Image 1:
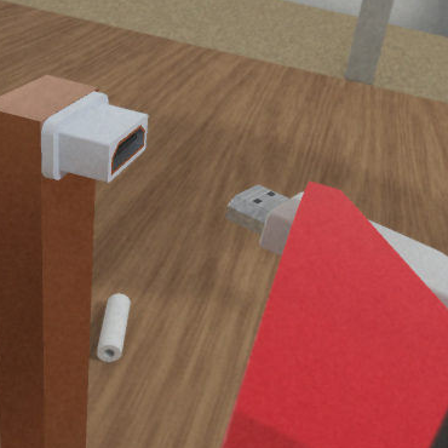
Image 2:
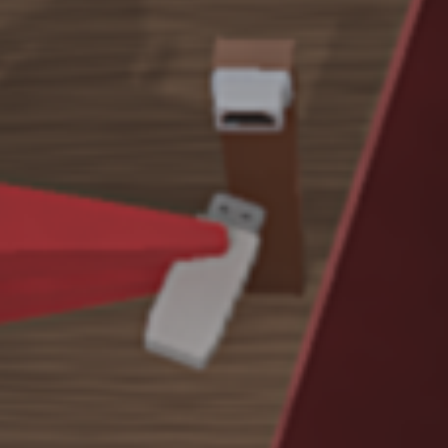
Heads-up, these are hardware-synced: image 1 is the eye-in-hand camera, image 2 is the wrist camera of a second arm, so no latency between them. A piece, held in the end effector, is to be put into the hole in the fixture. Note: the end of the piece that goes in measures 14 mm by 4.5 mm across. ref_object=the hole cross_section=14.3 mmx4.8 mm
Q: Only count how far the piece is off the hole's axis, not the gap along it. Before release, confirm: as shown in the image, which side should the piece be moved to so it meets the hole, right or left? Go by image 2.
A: Left

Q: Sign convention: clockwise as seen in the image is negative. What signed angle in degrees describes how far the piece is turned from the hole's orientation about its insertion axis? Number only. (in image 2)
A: -8

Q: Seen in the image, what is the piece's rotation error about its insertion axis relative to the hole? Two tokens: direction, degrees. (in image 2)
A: clockwise 8

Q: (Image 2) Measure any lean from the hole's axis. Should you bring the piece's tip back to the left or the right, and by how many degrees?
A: The left, 15°

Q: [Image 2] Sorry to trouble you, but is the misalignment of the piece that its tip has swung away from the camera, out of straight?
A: No

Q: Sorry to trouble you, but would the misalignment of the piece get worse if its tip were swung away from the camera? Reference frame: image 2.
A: No

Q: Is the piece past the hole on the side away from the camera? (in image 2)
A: Yes

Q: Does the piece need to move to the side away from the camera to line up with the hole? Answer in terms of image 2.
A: No
